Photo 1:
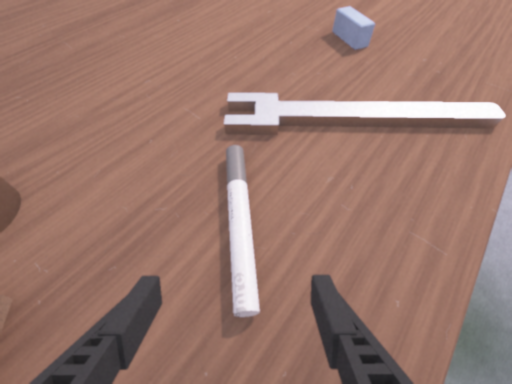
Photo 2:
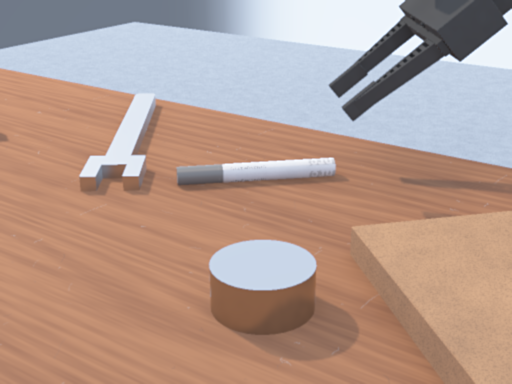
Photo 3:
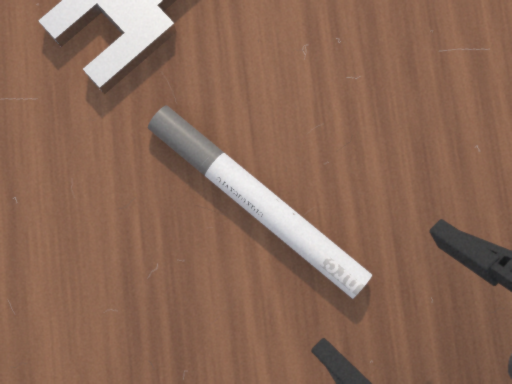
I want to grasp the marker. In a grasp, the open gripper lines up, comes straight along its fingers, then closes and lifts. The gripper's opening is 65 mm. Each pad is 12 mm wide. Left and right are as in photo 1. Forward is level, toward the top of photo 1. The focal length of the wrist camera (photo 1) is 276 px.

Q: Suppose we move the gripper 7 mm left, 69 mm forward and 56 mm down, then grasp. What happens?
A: It's held firmly, and lifts cleanly.

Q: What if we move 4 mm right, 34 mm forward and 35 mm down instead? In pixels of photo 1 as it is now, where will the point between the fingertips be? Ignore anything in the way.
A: (249, 250)

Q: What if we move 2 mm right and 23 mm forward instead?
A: (242, 241)

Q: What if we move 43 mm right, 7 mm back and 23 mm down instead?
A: (325, 318)

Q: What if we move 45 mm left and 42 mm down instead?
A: (160, 312)
